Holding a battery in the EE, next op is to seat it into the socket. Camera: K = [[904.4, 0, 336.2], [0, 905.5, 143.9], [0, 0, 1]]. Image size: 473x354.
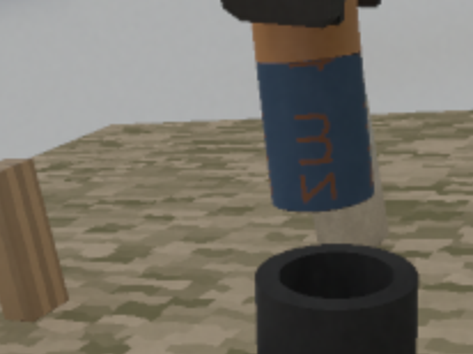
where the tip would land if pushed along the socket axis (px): (324, 283)
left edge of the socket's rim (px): (278, 274)
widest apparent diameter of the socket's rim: 116 px
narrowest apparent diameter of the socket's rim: 47 px
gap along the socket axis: 12.6 mm

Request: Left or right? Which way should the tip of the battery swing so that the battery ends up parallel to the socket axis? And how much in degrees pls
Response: left, 5°

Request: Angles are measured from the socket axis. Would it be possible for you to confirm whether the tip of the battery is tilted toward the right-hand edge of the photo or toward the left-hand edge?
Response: It is tilted toward the right-hand edge.
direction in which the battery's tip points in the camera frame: [0.10, 0.98, 0.19]
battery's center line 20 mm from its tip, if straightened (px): (322, 56)
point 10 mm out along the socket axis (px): (336, 209)

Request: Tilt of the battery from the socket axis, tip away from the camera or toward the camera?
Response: toward

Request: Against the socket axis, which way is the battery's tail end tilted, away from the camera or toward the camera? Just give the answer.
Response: away
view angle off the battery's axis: 75°
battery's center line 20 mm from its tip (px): (308, 55)

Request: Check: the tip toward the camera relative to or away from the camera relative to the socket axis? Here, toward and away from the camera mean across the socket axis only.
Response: toward

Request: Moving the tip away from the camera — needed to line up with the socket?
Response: yes
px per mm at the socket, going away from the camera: 2.8
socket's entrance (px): (336, 273)
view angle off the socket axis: 66°
